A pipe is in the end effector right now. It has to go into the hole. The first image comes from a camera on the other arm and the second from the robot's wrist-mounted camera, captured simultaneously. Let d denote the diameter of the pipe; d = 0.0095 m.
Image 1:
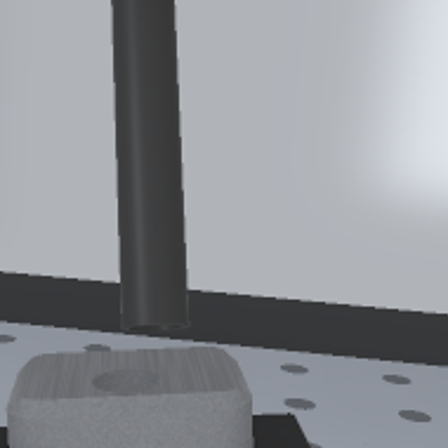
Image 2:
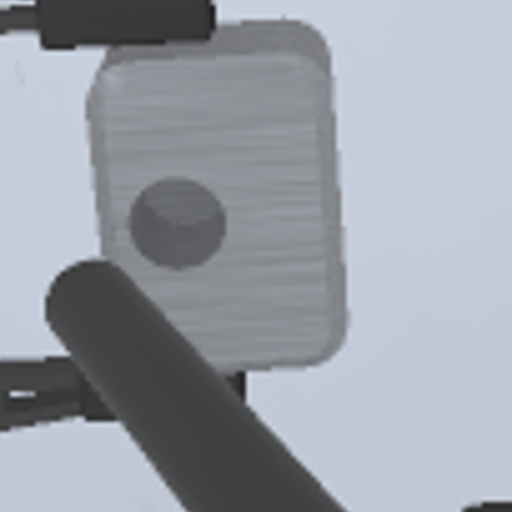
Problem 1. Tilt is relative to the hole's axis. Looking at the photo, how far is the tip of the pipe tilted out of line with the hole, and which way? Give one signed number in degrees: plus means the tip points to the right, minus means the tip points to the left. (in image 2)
-21°
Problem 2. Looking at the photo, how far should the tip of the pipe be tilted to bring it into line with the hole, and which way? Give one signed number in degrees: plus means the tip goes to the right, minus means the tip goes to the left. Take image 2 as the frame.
21°
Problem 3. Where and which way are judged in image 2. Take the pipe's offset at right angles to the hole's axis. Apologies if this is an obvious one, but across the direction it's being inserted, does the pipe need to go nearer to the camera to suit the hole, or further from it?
nearer
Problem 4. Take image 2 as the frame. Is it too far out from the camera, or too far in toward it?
Too far out from the camera, 7 mm.
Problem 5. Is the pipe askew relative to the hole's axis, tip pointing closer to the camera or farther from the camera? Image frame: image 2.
Farther
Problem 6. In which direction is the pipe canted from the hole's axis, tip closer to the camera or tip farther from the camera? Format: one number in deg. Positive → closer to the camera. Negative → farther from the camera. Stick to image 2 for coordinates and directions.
-7
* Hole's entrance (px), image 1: (126, 380)
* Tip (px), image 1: (155, 328)
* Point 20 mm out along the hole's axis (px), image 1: (120, 251)
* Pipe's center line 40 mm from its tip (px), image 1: (145, 58)
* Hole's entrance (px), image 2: (177, 224)
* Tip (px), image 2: (90, 303)
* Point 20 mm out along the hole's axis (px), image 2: (163, 290)
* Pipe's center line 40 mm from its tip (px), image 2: (217, 457)
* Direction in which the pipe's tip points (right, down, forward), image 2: [-0.43, -0.25, 0.87]
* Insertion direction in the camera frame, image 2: [-0.06, -0.28, 0.96]
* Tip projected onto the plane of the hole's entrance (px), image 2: (101, 268)
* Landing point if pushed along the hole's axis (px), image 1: (157, 399)
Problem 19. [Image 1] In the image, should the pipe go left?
Yes
